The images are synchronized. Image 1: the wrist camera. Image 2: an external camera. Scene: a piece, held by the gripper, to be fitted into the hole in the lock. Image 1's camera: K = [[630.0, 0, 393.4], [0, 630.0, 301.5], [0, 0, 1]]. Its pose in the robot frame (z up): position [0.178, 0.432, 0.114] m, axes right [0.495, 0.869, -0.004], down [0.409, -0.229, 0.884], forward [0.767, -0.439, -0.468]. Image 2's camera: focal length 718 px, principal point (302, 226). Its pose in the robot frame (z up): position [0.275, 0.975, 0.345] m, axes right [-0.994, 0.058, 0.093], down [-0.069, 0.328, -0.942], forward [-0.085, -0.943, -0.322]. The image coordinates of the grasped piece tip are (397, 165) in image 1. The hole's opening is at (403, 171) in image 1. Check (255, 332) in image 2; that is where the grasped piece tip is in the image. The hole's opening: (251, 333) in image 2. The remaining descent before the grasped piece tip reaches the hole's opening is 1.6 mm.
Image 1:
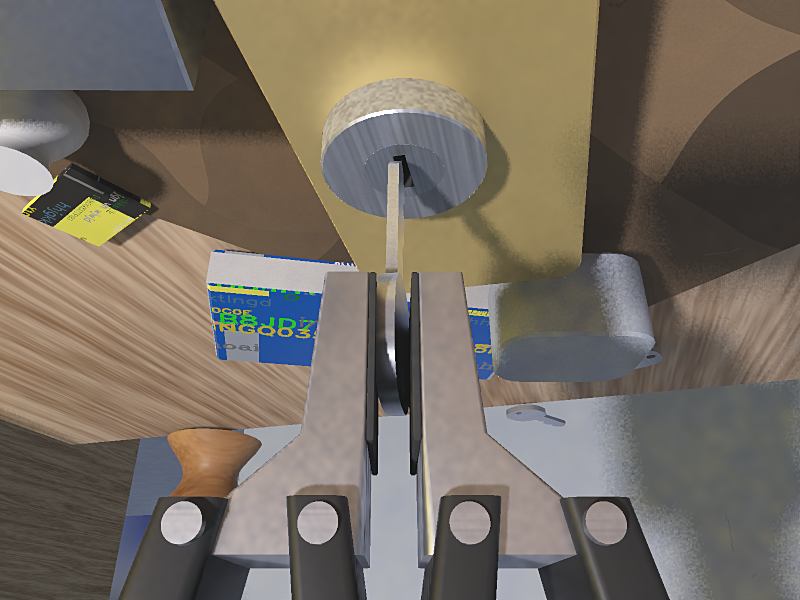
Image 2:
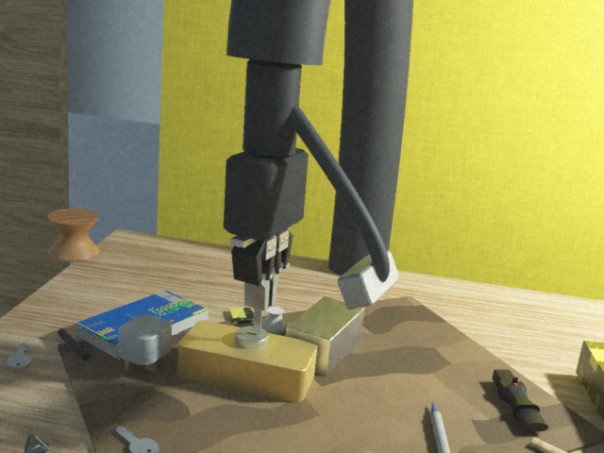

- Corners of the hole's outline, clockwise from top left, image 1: (392, 156), (404, 154), (414, 186), (403, 187)
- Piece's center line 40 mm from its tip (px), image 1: (393, 380)
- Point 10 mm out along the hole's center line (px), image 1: (404, 216)
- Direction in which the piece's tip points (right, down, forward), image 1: [0.02, -0.89, 0.45]
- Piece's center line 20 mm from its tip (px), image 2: (257, 312)
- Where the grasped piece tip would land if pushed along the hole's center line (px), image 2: (255, 334)
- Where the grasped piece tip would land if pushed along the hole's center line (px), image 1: (397, 159)
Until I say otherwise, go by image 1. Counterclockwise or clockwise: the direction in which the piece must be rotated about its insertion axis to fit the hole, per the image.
counterclockwise
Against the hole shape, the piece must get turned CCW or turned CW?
CCW
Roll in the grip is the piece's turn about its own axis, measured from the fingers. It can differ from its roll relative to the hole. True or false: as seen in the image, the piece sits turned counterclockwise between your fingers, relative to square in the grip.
True
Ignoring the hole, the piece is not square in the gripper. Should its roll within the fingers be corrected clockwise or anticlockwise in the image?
Clockwise
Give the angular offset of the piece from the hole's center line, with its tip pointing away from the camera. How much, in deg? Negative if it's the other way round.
-1
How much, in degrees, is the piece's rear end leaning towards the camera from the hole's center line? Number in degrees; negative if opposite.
-1
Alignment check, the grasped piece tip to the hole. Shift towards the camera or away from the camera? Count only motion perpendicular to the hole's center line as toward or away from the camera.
Away
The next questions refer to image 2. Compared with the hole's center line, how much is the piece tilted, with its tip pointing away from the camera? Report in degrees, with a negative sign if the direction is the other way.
-1
